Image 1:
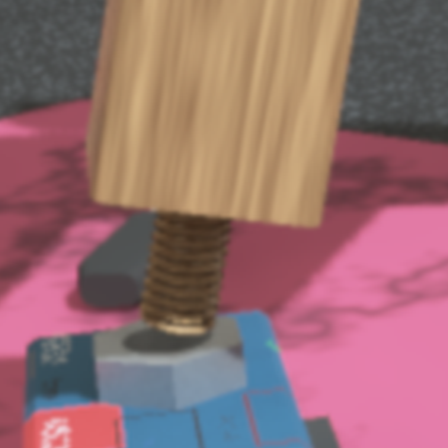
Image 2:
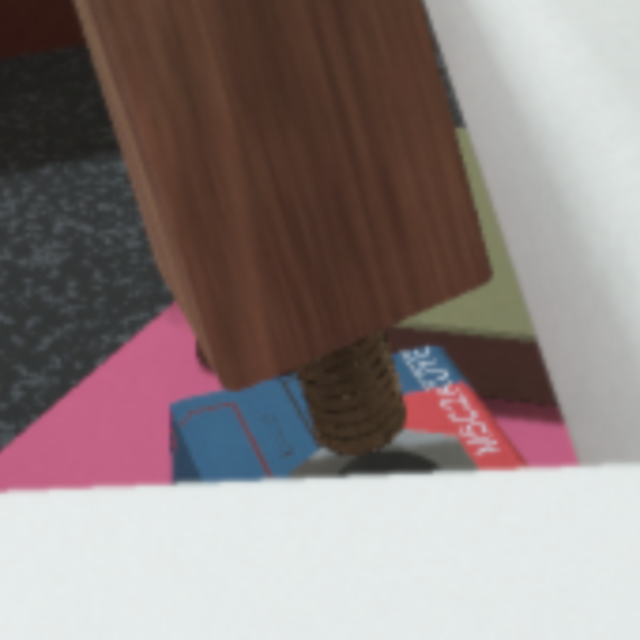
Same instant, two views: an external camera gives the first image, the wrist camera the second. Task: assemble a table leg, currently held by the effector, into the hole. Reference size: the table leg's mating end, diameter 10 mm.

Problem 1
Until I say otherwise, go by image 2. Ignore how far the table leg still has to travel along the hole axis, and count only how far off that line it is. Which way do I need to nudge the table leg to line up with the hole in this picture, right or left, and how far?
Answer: Right, 3.1 mm
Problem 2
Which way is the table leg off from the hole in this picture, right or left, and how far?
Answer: Left, 3.1 mm
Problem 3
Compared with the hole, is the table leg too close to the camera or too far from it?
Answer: Too far
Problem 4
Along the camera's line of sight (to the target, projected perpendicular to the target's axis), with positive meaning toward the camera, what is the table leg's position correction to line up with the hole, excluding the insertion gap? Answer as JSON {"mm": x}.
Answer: {"mm": 4.3}
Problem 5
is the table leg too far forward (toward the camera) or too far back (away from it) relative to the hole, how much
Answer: too far back, 4.3 mm
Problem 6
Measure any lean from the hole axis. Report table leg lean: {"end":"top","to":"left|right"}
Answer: {"end":"top","to":"left"}
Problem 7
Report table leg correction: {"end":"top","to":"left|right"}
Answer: {"end":"top","to":"right"}
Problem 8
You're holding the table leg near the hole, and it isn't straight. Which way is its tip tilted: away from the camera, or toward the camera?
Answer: away
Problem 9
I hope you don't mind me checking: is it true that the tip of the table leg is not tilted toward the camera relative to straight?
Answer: Yes
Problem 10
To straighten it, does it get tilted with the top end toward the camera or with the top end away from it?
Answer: Top away
